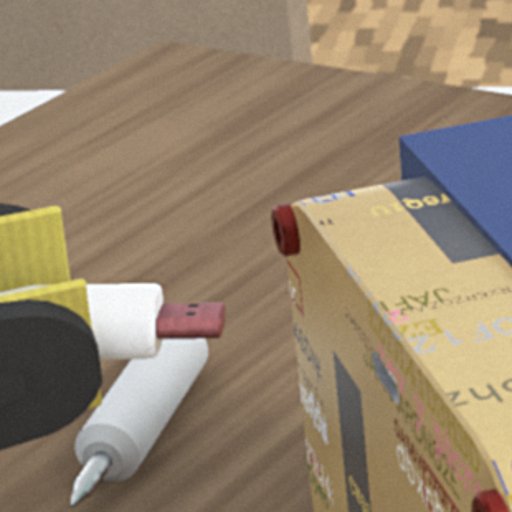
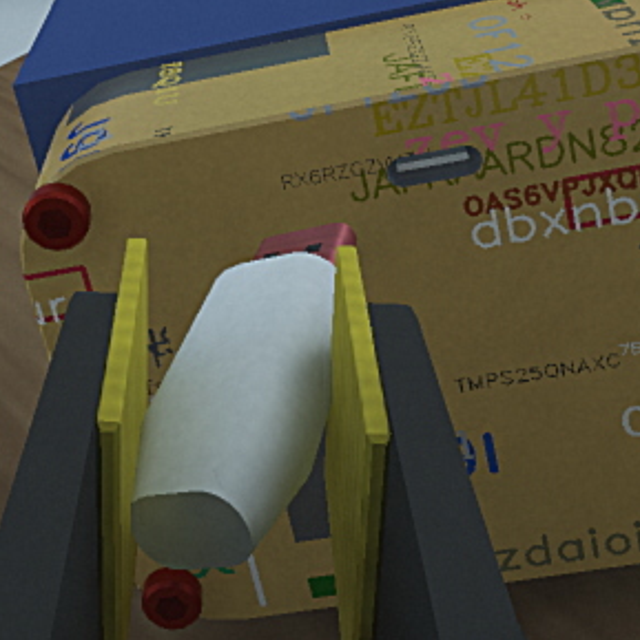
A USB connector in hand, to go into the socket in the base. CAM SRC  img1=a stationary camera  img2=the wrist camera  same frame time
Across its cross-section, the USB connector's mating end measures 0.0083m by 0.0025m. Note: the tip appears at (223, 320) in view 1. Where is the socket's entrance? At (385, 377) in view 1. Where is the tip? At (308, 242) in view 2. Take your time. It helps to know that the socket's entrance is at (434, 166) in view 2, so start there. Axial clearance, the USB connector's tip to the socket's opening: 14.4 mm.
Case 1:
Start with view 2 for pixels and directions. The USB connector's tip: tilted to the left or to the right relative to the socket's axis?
Right
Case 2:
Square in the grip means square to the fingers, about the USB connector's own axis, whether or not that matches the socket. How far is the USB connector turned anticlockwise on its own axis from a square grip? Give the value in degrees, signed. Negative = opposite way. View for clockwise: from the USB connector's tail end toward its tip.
27
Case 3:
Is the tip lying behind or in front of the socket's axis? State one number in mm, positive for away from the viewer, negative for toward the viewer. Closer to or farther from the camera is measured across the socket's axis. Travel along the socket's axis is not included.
-4.7
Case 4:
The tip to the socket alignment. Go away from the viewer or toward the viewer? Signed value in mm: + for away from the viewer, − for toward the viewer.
4.7
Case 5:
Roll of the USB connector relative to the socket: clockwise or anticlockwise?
Anticlockwise
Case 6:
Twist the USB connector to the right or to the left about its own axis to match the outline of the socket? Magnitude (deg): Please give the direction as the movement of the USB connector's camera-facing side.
Right, 12 deg
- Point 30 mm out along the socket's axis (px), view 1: (108, 439)
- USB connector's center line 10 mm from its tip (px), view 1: (130, 321)
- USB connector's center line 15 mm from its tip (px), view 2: (252, 376)
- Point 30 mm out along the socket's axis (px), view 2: (525, 422)
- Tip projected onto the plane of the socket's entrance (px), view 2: (297, 147)
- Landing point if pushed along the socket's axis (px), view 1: (349, 293)
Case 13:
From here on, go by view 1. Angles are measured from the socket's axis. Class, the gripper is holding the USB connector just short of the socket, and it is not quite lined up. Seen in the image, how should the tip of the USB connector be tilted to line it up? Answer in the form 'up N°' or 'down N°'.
up 12°
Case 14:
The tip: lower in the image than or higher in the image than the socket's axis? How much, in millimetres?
Higher, 9.7 mm
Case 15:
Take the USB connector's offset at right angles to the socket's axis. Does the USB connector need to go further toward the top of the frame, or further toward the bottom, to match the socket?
Further toward the bottom
